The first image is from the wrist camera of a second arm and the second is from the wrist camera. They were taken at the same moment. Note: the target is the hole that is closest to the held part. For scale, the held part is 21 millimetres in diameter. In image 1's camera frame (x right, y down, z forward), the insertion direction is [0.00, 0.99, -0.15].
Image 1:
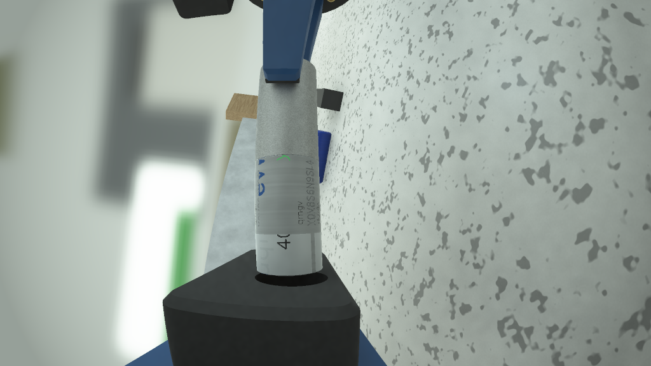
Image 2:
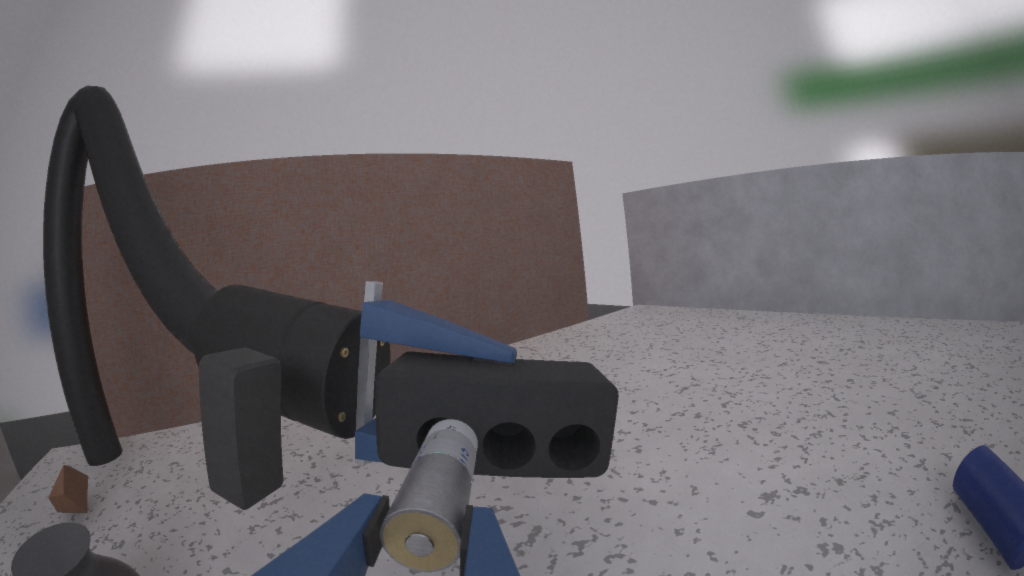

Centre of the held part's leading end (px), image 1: (289, 269)
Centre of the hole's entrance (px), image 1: (291, 277)
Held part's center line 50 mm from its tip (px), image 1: (287, 119)
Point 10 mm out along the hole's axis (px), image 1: (291, 245)
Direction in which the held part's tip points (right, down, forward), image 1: [0.04, 0.99, -0.15]
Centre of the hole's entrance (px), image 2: (442, 441)
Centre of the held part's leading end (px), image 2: (452, 442)
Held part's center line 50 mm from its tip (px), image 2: (432, 504)
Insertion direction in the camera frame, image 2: [-0.03, -0.03, 1.00]
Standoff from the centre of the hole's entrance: 1.5 mm
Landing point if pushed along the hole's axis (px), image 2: (452, 441)
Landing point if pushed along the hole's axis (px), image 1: (289, 274)
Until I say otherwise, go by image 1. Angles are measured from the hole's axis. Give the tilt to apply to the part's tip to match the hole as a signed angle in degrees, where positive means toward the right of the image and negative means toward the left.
-2°
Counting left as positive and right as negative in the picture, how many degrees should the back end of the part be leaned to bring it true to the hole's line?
-2°
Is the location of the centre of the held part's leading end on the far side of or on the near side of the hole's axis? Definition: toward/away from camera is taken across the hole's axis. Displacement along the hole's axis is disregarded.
Far side
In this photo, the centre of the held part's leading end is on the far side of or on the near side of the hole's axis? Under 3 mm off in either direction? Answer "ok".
Far side
